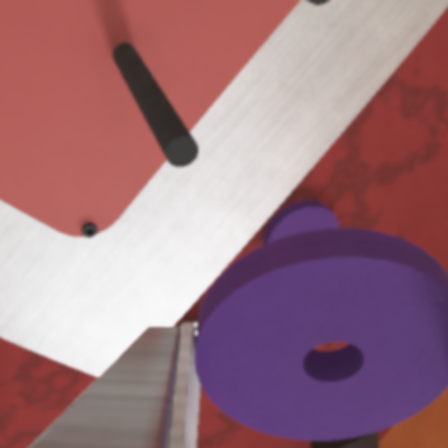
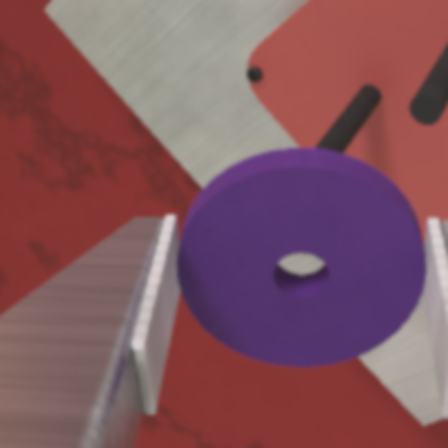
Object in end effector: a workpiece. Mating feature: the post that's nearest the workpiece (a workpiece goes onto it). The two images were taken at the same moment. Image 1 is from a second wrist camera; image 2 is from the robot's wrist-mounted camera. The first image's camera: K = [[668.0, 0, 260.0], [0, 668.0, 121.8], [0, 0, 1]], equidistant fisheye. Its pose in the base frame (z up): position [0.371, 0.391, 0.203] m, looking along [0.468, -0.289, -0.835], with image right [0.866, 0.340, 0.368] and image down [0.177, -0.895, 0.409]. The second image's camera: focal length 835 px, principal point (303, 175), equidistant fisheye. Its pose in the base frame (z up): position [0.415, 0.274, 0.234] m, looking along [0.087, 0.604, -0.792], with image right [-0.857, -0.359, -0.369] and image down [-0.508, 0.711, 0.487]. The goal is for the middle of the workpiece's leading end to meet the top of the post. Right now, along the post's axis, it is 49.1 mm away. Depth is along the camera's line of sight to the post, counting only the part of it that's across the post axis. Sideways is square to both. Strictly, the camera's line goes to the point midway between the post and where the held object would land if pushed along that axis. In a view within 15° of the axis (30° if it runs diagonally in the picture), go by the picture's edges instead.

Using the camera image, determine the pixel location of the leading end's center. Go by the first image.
(329, 331)
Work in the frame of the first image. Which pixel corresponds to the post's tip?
(182, 152)
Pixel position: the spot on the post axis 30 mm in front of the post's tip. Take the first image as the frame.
(240, 247)
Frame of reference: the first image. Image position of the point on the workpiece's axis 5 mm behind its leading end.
(333, 361)
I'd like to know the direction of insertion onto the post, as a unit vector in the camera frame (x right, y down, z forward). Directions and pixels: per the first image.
[-0.37, -0.41, 0.84]
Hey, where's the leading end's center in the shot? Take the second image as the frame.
(301, 252)
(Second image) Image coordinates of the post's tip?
(425, 109)
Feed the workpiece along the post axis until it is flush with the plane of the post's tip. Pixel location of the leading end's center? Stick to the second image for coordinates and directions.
(402, 100)
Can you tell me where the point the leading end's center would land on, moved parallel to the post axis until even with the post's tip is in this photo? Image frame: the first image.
(206, 152)
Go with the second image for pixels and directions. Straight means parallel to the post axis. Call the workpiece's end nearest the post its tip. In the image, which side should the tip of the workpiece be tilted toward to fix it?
Right
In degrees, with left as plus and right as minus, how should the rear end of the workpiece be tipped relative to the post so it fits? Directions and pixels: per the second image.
+21°
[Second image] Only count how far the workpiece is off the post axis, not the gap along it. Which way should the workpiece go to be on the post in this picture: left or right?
right
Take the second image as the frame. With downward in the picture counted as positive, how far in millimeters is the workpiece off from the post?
-1.1 mm
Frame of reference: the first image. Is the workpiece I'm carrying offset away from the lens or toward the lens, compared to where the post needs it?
It's offset away from the lens.
